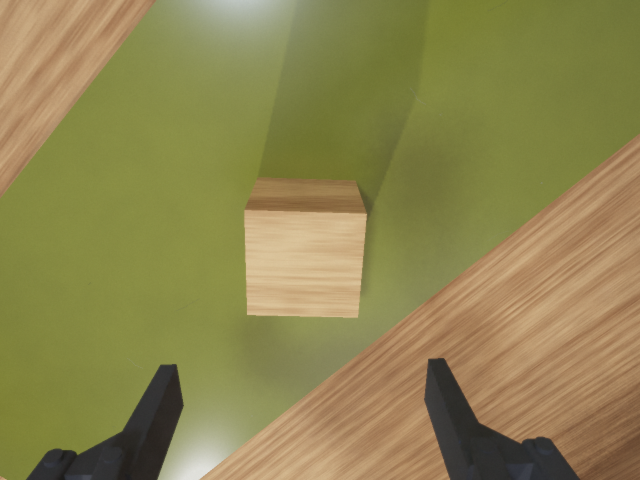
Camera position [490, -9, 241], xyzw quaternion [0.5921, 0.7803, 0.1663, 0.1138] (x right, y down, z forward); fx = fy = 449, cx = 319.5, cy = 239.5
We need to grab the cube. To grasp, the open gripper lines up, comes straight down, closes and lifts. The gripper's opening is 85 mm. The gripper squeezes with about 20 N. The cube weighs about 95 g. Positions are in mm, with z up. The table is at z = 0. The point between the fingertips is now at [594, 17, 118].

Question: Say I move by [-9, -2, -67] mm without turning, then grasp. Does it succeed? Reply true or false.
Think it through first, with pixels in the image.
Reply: Open fingertips: [216, 272] and [395, 269]
Their height above the table: 51 mm
Way in: clear.
The fingers overlap it by 3 mm from their tips.
Width at the pads: 54 mm
Once gripped, the pads press on it head-on.
Weight: about 95 g
Center of mass: [304, 243], 4 mm horizontally from the middle of where it's gripped
The pads can hold that.
Answer: true

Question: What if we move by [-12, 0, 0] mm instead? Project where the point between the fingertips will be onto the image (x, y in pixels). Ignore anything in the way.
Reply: [312, 356]

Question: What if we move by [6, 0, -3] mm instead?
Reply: [299, 389]
